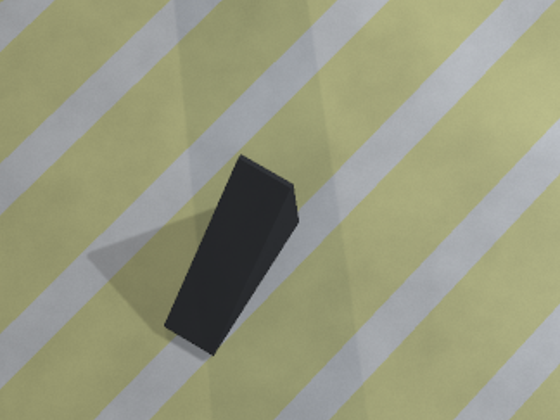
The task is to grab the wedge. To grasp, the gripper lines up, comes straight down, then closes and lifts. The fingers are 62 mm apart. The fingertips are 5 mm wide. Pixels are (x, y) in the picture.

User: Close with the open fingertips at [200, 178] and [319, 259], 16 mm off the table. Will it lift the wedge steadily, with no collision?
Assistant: Yes
